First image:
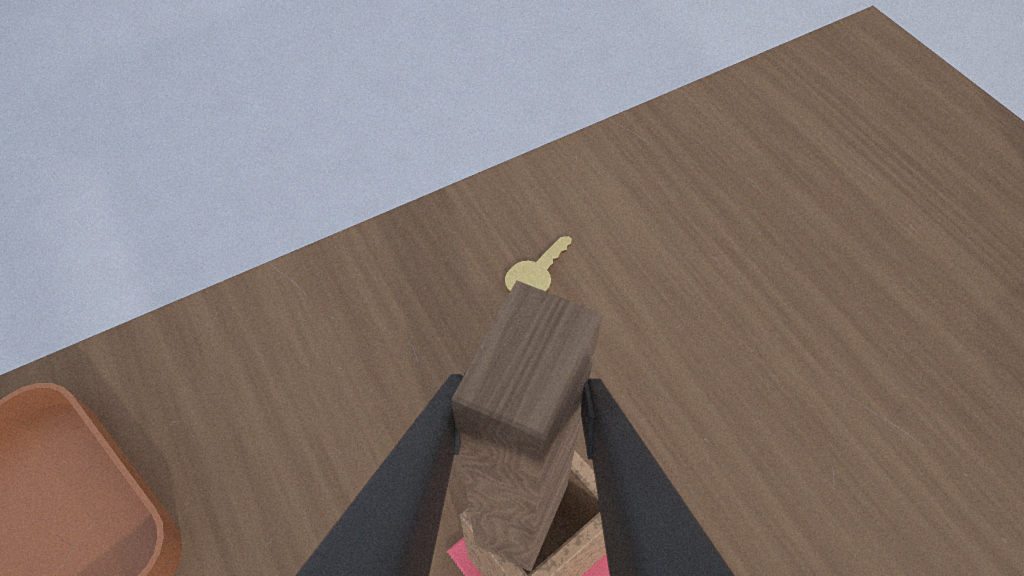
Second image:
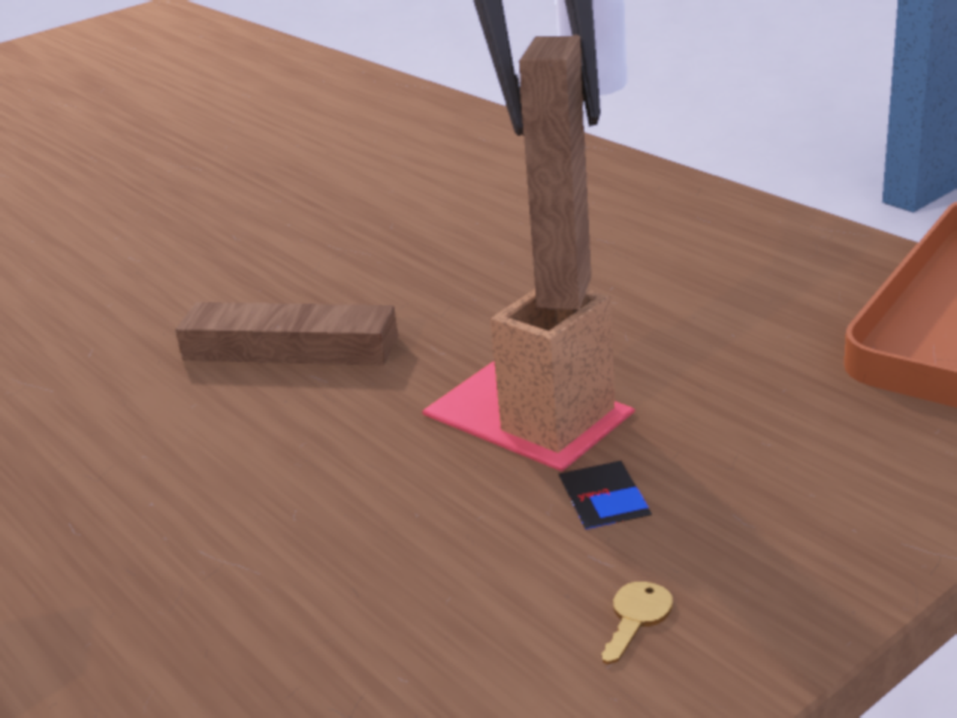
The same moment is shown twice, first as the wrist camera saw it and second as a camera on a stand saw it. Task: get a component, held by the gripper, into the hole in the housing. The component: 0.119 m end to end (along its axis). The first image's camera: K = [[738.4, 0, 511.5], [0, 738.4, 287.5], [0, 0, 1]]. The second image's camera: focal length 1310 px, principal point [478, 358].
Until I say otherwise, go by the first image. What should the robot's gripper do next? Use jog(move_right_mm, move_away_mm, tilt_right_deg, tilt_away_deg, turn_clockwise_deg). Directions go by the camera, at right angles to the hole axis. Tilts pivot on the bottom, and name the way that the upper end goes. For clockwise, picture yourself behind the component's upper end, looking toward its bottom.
jog(7.3, 3.4, 0, 0, 26)
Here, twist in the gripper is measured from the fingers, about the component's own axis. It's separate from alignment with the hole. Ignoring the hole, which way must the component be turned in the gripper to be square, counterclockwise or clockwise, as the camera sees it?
It must be turned counterclockwise in the gripper.
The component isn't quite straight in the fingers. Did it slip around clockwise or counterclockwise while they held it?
It slipped around clockwise, 22.6 degrees.
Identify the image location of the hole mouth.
[543, 511]
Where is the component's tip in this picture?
[522, 515]
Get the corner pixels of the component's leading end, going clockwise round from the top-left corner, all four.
[515, 466], [564, 487], [529, 568], [478, 544]
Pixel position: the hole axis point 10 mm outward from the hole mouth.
[545, 503]
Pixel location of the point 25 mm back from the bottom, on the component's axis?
[523, 493]
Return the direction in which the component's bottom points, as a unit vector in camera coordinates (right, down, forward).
[0.00, 0.54, 0.84]
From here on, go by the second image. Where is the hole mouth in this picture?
[550, 306]
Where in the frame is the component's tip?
[564, 293]
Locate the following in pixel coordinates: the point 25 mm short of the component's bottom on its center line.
[561, 246]
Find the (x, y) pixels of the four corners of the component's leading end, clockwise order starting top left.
[551, 278], [589, 279], [578, 309], [538, 308]
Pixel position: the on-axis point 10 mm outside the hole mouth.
[549, 288]
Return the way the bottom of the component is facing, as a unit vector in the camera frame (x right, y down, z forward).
[0.09, 0.85, 0.51]
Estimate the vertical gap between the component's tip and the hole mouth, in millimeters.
4.4 mm
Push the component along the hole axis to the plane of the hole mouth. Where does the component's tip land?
[565, 301]
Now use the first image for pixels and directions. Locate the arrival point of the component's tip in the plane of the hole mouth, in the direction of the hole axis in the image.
[522, 519]
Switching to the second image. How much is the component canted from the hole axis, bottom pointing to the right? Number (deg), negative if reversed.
0.0
